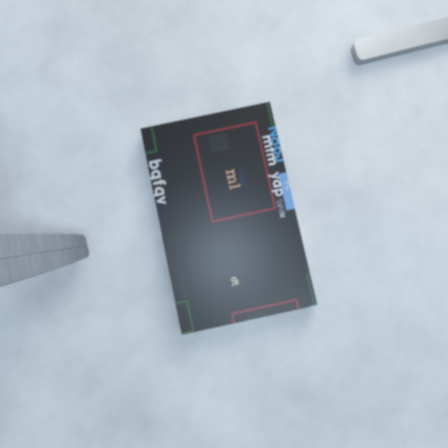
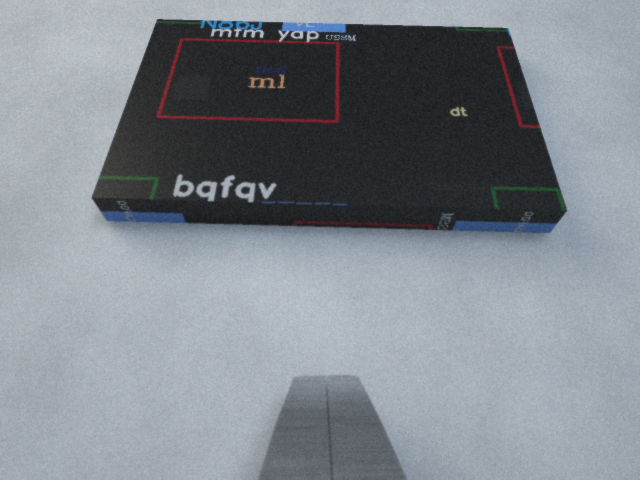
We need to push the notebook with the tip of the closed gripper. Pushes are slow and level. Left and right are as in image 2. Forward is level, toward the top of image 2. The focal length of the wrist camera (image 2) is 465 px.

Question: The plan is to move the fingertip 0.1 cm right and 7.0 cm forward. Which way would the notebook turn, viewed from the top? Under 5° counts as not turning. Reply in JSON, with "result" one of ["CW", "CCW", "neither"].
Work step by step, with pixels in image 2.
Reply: The push goes from (325, 384) to (327, 157).
In image 2, it goes mostly up.
The center of mass is at (330, 113).
The push's line passes through the center of mass.
Pushing up, through the center of mass, slides it with almost no turn.
Answer: {"result": "neither"}
